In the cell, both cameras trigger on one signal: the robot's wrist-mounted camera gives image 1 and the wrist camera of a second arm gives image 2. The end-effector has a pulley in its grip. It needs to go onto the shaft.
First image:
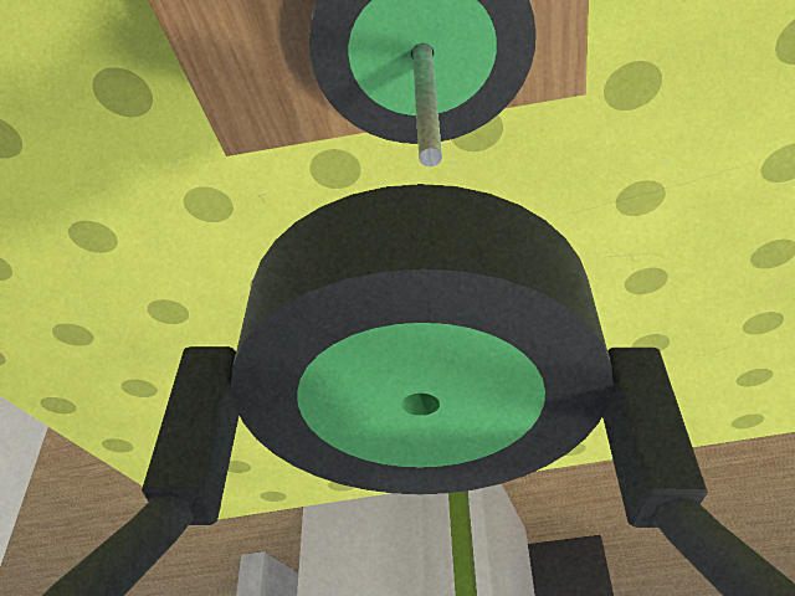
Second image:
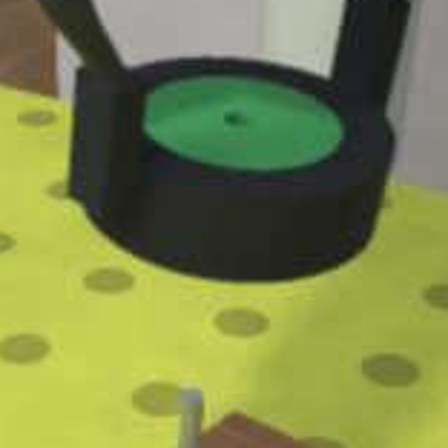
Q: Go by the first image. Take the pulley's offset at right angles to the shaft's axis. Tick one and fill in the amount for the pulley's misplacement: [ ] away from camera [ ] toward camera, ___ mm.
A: Toward camera, 2.3 mm
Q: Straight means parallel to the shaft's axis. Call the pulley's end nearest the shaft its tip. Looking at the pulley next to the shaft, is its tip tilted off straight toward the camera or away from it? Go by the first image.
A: Its tip is tilted off away from the camera.
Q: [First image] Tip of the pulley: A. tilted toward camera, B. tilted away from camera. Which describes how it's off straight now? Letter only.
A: B
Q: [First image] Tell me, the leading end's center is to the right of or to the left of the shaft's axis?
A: left
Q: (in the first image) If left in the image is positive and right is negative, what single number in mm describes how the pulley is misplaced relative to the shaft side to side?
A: +3.8 mm
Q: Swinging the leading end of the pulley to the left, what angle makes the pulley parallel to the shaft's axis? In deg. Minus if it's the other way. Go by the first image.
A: 1.2
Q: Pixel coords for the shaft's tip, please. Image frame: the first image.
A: (430, 157)
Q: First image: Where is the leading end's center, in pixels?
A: (419, 316)
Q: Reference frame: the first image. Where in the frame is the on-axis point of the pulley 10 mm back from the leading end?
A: (419, 366)
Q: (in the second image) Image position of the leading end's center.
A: (226, 205)
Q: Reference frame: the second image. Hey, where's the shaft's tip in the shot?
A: (192, 394)
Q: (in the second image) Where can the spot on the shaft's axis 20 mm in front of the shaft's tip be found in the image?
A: (196, 310)
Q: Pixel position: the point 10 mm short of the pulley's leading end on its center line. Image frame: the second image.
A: (234, 156)
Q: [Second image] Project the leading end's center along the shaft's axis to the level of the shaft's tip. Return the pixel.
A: (214, 391)
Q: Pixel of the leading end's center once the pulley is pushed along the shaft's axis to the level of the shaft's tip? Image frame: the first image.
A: (410, 149)
